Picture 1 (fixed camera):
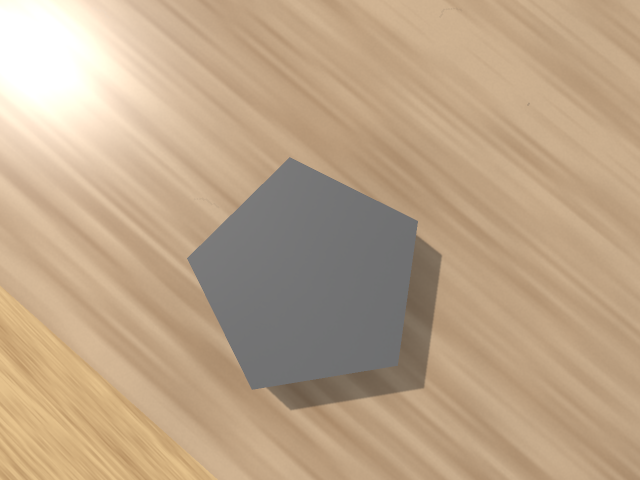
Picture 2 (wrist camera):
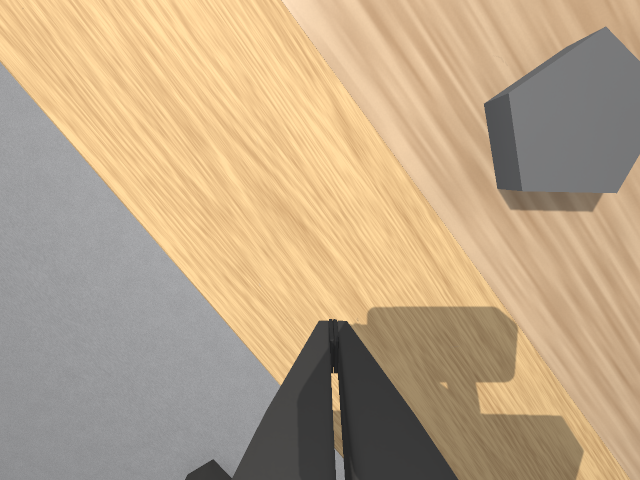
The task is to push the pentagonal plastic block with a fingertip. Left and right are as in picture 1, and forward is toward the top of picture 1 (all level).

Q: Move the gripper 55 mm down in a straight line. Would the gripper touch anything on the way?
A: Yes
